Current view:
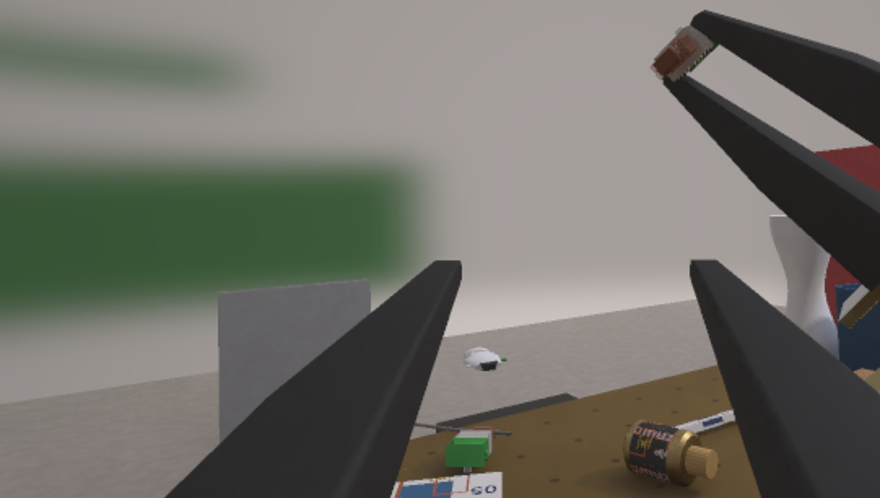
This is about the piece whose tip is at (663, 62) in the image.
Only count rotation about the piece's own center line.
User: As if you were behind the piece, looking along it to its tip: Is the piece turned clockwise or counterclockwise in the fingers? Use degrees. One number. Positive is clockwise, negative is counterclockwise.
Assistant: -16
